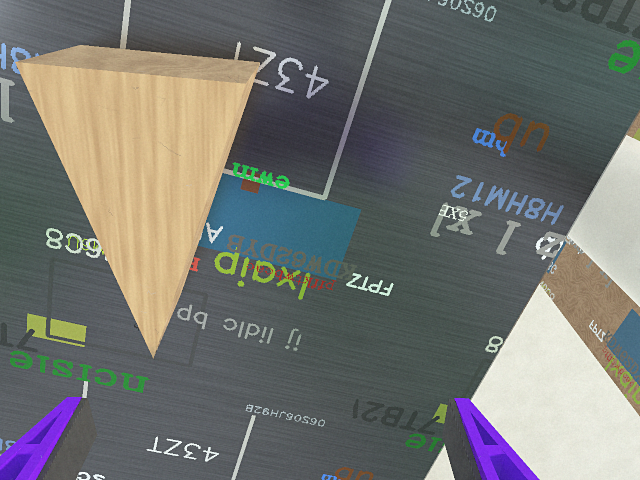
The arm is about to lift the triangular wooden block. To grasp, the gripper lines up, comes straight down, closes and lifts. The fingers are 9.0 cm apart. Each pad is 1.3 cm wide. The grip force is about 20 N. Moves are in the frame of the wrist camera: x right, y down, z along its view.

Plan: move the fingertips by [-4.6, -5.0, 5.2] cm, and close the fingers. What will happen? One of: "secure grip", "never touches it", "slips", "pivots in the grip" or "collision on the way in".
secure grip
